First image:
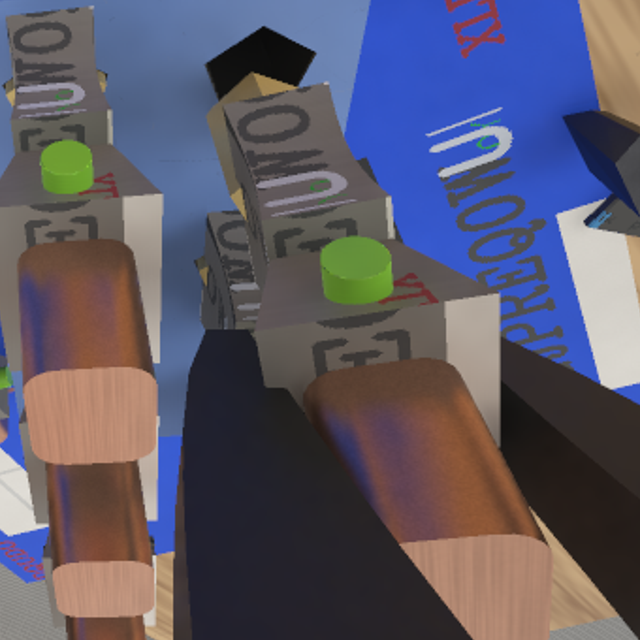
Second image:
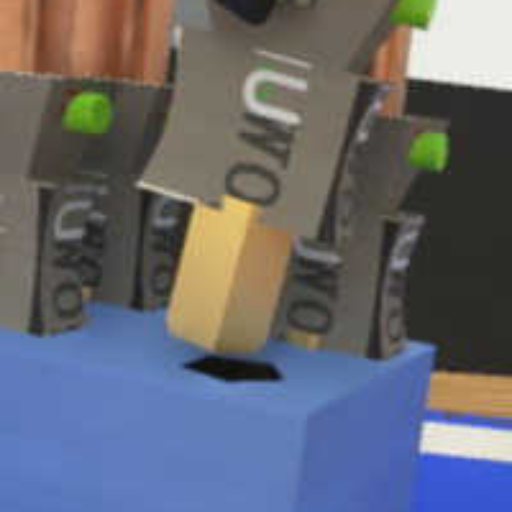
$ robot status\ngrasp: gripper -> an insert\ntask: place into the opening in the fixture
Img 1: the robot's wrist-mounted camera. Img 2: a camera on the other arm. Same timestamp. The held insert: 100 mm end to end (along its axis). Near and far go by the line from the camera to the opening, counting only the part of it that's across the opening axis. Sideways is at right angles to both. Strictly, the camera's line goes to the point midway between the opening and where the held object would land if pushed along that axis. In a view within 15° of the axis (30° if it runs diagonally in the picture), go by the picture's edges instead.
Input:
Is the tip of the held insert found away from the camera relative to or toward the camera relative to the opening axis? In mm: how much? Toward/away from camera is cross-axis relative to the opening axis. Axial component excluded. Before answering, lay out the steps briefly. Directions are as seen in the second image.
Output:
The second image: leading end at (212, 340), opening at (234, 369)
The first image: leading end at (257, 110), opening at (258, 72)
Let g be the gap along the axis, d the offset away from the second image's camera, and s the offset to the right in the second image
s ≈ -5.0 mm
In the second image it looks 5.2 mm out along the axis: 0.97 g + 0.24 d = 5.2
In the first image it looks -2.8 mm across the axis (right is positive): -1.0 d - 0.09 s = -2.8
Solving: g = 4.6 mm, d = 3.2 mm
So: 3.2 mm away

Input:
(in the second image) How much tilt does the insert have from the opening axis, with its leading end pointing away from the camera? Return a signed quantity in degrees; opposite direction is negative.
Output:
2

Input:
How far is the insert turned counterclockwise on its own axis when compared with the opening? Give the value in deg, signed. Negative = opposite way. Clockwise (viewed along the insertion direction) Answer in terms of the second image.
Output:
10

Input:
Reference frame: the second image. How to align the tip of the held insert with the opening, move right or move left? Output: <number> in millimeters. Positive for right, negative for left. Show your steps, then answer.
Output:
Leading end at (212, 340), opening at (234, 369)
Gap along the axis ≈ 4.5 mm
Pushed straight in, it lands at (210, 362)
Its miss has a component of 25.3 px left
Scale that way ≈ 5.09 px/mm
Offset = 25.3 / 5.09 = 5.0 mm
So: 5.0

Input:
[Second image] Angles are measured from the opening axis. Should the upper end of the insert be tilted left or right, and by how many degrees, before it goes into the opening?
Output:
Left, 9 degrees

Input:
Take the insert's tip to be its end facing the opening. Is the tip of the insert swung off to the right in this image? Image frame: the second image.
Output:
No.
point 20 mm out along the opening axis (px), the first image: (285, 139)
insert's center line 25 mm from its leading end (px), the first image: (286, 184)
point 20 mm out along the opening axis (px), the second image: (245, 268)
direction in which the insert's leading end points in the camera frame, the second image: [-0.27, 0.93, 0.24]
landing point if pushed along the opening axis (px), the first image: (252, 96)
